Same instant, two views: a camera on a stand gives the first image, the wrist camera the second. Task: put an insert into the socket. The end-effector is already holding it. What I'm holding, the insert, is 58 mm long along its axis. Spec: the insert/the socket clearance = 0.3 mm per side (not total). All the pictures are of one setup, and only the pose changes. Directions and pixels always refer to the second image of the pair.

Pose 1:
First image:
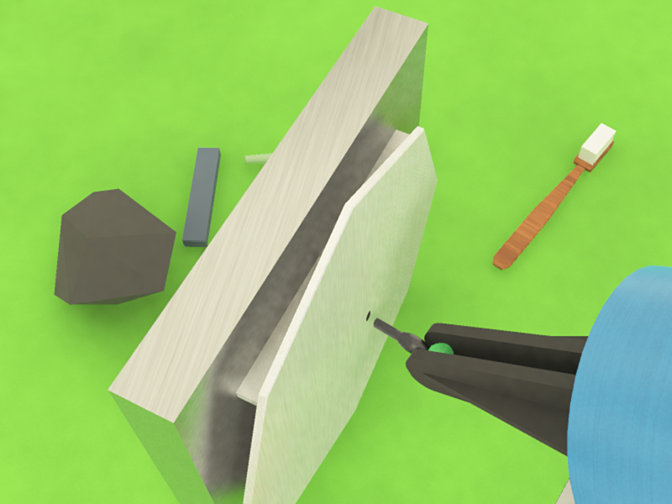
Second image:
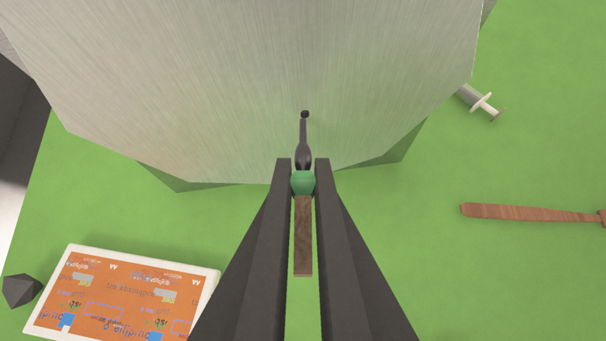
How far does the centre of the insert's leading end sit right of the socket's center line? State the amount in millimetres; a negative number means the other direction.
-1.2
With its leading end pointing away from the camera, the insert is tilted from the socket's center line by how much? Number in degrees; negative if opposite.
1
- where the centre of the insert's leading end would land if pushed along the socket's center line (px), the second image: (301, 114)
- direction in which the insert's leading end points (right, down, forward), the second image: [0.00, -0.89, 0.45]
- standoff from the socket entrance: 3.6 mm

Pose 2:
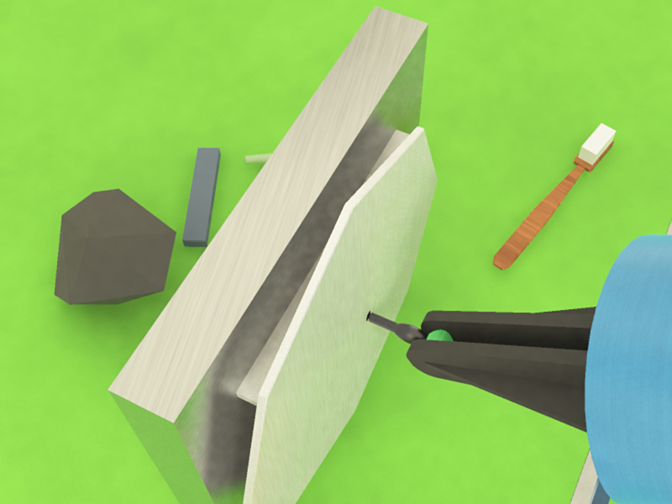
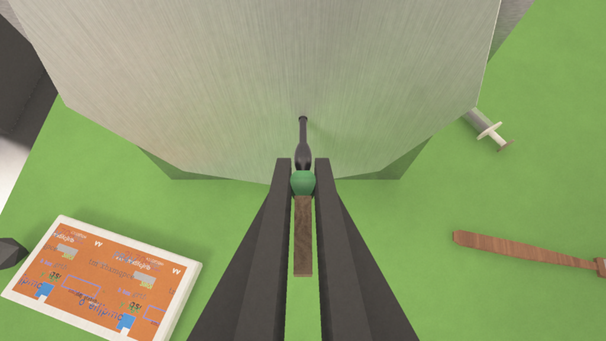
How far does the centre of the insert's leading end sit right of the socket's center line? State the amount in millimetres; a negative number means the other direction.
0.0
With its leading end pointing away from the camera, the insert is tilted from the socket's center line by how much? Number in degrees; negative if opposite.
0
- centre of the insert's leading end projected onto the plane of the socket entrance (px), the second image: (303, 119)
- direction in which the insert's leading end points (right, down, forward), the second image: [0.00, -0.89, 0.45]
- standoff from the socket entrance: 0.9 mm

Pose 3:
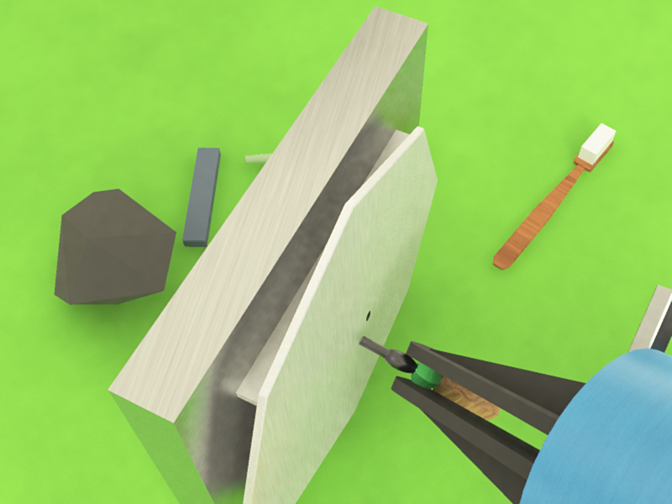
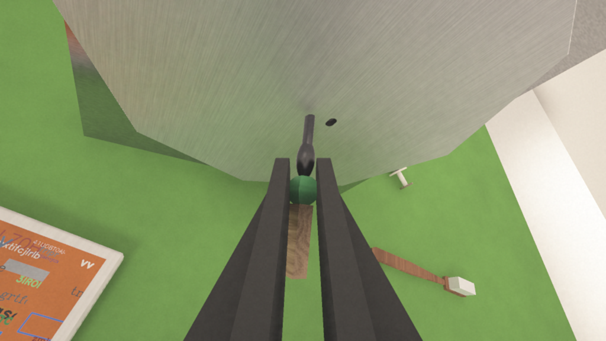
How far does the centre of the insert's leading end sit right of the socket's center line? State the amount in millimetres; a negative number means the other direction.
-8.1
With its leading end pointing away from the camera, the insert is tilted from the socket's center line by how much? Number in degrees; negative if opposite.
-19
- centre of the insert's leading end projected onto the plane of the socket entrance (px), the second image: (309, 111)
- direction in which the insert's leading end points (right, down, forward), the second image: [0.10, -0.98, 0.15]
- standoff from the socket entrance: 2.2 mm
